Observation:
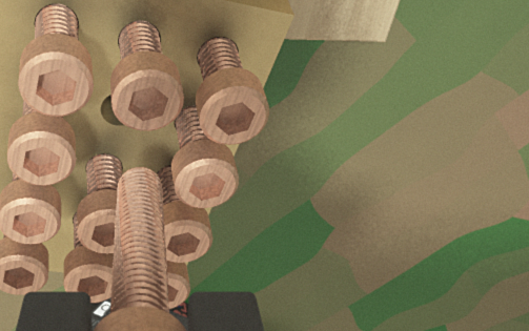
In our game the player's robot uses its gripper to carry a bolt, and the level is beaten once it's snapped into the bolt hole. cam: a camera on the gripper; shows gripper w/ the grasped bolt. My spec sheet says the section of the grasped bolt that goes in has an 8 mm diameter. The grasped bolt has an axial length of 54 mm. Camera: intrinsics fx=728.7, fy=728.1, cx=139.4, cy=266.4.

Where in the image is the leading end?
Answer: (139, 186)

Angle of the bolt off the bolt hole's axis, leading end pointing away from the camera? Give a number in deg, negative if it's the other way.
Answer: 16

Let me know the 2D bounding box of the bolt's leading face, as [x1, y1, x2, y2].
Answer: [118, 166, 161, 205]

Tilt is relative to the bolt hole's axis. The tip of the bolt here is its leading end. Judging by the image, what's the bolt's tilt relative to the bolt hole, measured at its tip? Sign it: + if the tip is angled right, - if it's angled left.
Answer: 3°

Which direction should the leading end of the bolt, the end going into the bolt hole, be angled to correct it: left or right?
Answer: left

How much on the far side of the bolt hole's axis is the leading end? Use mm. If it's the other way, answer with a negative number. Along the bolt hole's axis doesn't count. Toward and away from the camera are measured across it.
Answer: -2

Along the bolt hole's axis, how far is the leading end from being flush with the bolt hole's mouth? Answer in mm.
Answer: 27 mm

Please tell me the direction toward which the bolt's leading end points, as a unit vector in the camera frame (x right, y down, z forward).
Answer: [0.00, -0.51, 0.86]

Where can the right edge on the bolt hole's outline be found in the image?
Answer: (140, 107)

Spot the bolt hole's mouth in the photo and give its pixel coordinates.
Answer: (120, 109)

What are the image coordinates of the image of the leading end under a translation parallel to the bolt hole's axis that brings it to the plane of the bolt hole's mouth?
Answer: (130, 99)

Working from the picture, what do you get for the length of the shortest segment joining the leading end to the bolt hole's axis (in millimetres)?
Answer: 3 mm
